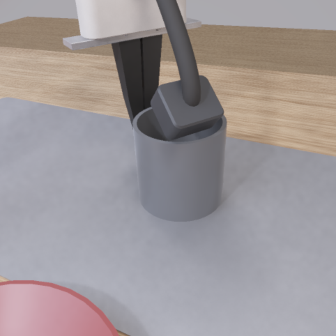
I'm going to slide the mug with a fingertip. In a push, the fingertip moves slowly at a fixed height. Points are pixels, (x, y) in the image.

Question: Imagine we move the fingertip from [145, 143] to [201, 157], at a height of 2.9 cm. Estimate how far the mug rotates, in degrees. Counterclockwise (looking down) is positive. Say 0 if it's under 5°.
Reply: -23
